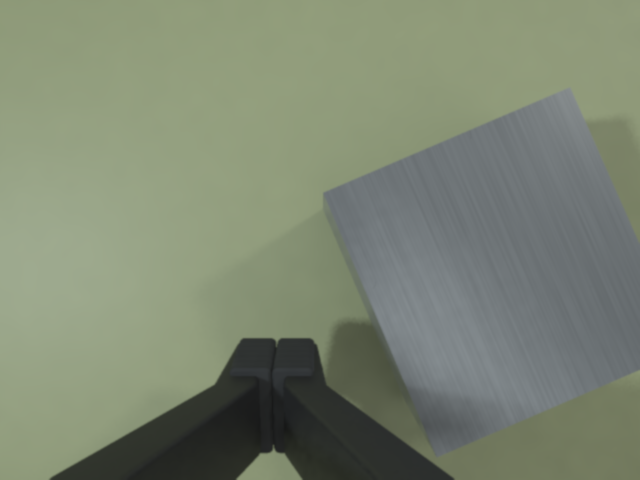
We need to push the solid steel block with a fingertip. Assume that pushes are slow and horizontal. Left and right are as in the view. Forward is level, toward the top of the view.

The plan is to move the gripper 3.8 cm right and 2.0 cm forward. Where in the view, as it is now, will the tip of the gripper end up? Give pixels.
(446, 289)

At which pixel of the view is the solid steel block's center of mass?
(475, 268)

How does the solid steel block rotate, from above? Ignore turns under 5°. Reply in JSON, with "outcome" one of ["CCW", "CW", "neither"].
{"outcome": "neither"}

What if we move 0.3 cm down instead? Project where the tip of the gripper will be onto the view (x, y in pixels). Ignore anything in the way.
(279, 373)

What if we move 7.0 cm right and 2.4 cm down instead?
(540, 356)

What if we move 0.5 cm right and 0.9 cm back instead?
(297, 416)
